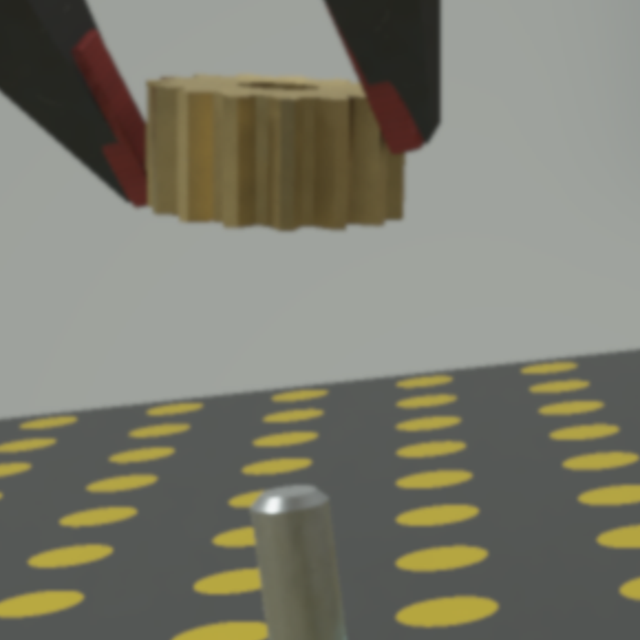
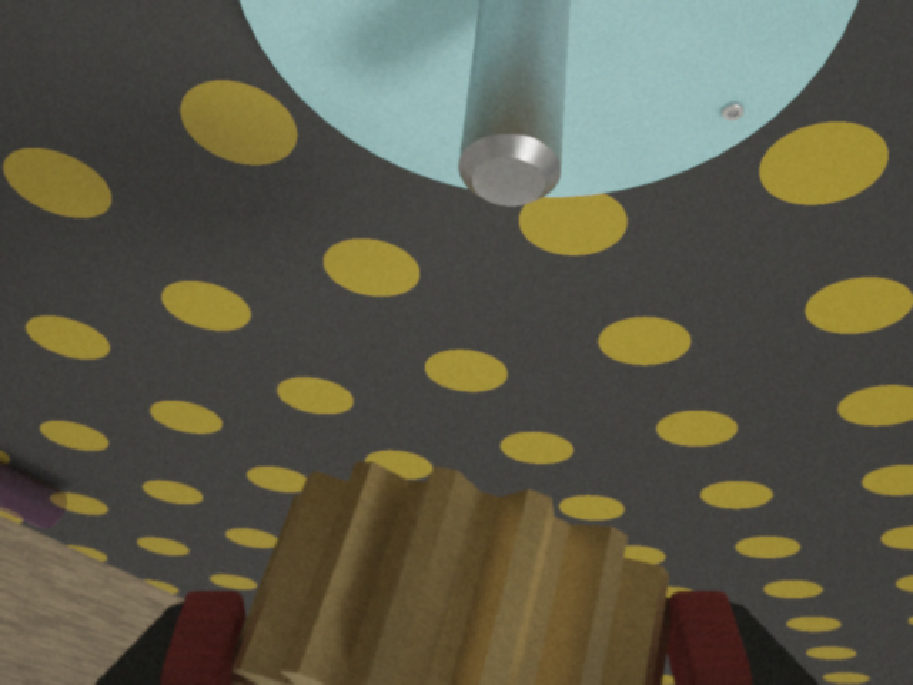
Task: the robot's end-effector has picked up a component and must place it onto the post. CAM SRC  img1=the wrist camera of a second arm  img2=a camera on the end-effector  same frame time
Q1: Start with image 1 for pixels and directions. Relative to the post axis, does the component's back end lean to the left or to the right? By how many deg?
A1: 8° right
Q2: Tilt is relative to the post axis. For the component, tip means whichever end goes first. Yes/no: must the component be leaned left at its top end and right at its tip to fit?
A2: yes
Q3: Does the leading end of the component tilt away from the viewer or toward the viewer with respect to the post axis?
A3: away
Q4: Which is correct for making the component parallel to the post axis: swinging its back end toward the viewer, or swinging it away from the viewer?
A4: away
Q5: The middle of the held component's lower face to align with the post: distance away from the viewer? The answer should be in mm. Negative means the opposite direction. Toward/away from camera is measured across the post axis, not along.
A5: -8.2
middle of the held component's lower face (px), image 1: (277, 210)
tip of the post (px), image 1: (287, 491)
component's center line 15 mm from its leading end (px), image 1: (278, 121)
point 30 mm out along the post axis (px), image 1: (264, 319)
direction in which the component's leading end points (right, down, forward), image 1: [-0.05, 0.94, 0.33]
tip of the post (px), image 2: (508, 182)
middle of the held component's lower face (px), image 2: (478, 556)
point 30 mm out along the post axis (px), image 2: (490, 382)
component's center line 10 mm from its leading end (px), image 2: (455, 642)
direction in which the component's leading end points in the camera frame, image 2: [0.26, -0.82, 0.51]
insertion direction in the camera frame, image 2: [0.10, -0.85, 0.52]
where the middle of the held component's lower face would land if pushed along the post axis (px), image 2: (508, 227)
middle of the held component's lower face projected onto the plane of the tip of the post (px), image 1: (312, 479)
